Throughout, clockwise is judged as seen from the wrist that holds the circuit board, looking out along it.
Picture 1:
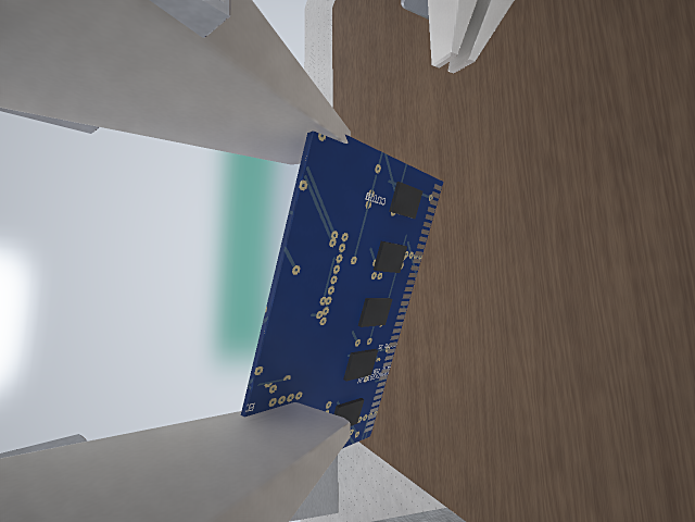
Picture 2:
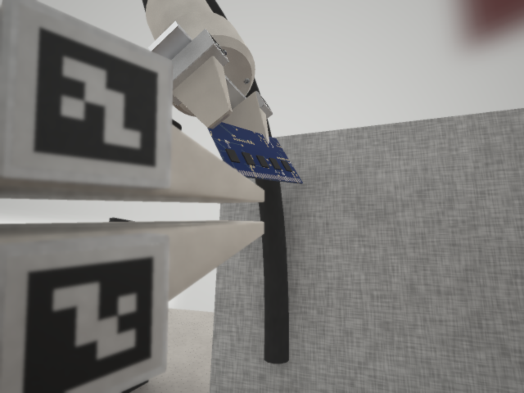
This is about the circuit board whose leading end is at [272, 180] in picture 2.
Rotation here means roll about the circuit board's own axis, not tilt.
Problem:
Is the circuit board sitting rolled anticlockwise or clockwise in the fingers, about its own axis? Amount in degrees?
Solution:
Clockwise, 18 degrees
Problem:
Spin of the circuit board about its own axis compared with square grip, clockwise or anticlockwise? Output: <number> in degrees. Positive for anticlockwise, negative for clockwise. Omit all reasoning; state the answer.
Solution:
-18
